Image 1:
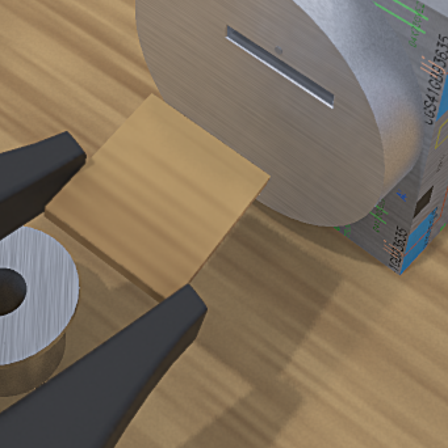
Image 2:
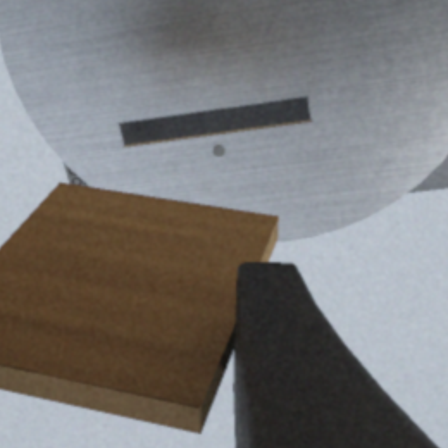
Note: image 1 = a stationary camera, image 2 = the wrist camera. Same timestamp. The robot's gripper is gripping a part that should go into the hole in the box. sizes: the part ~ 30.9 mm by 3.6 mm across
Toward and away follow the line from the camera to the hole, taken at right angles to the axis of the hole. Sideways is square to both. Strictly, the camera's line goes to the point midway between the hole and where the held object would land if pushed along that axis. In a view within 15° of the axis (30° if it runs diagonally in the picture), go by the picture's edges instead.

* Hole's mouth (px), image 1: [277, 65]
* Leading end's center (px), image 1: [209, 137]
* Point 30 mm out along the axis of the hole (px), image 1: [187, 141]
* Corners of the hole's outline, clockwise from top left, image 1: [226, 25], [333, 95], [331, 107], [226, 37]
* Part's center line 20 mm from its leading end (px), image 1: [154, 202]
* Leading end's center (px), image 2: [166, 209]
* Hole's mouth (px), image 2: [213, 122]
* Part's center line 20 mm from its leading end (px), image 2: [110, 295]
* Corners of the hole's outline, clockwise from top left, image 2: [118, 124], [307, 97], [310, 120], [124, 146]
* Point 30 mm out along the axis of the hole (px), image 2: [184, 212]
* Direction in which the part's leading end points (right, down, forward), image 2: [0.27, -0.42, 0.87]
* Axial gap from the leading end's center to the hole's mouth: 26.7 mm
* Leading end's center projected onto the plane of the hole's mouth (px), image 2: [194, 130]
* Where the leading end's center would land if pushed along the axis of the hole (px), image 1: [289, 70]
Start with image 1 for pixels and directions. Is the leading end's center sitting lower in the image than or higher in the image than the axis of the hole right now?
Lower
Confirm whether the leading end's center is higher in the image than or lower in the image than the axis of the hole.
Lower
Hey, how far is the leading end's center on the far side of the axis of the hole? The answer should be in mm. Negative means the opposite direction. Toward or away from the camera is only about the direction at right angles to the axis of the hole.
-2.3
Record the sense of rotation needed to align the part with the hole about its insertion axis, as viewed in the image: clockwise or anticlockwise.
anticlockwise
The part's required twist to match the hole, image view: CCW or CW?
CCW
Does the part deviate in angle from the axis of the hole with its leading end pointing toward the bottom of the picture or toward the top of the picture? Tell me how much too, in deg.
7.9° up
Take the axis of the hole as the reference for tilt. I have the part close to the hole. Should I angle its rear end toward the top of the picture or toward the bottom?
Top
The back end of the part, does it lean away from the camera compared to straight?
No
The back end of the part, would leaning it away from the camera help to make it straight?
Yes
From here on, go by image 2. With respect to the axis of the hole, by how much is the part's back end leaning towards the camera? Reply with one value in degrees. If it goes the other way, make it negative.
-4.1
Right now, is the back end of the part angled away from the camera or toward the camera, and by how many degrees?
Away from the camera, 4.1 degrees
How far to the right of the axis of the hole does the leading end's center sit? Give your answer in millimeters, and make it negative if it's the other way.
-2.5
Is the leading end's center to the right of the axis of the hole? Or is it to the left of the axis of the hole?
Left
